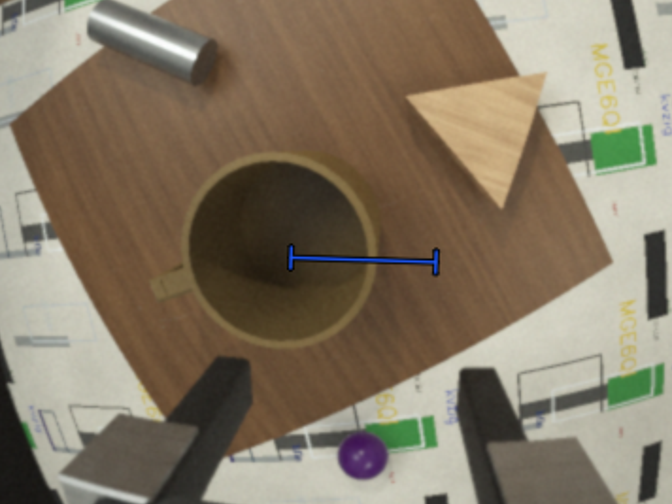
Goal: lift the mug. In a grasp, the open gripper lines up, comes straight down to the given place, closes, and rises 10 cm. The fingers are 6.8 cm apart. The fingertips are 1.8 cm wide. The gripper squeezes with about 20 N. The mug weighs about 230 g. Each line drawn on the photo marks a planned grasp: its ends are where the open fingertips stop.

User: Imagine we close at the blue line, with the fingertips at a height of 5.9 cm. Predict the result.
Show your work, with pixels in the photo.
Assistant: Open fingertips: [290, 257] and [435, 262]
Way in: clear.
The fingers overlap it by 2.6 cm from their tips.
Width at the pads: 0.6 cm
Once gripped, the pads press on it head-on.
Weight: about 230 g
Center of mass: [286, 237], 4.6 cm horizontally from the middle of where it's gripped
The pads can hold that.
Answer: It's held firmly, and lifts cleanly.
